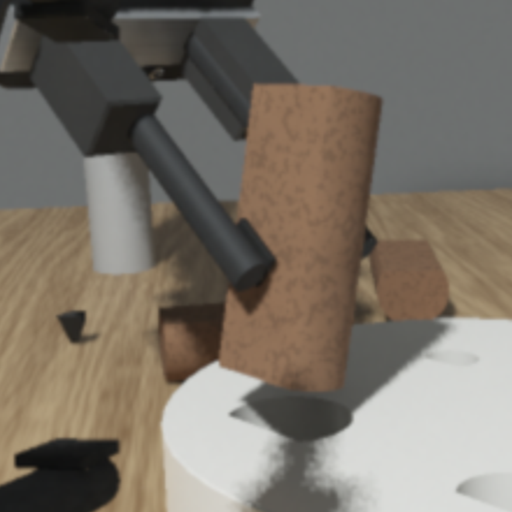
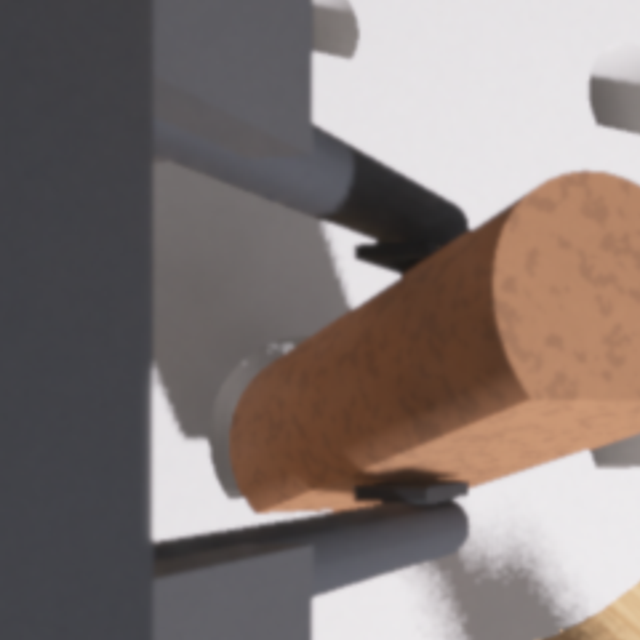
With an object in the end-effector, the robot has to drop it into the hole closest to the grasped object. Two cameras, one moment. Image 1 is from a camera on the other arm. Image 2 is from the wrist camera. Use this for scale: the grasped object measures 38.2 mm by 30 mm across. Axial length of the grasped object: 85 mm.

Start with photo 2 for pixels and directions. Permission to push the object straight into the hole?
Not yet. Tilt the object's back end 12° down in the image, pivoting on its tip. Move the object 2 mm up in the image and 1 mm farther from the camera. Then push it straight in.
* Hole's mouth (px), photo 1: (289, 418)
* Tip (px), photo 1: (280, 376)
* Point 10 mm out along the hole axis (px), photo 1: (288, 386)
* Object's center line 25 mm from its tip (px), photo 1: (291, 293)
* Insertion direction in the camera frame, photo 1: [0.02, 0.97, 0.23]
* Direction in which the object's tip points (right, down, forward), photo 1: [-0.13, 0.99, 0.09]
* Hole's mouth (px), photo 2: (312, 437)
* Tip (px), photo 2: (336, 450)
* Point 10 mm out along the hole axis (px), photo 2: (335, 438)
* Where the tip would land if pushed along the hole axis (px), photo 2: (305, 449)
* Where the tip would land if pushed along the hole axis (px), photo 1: (281, 419)
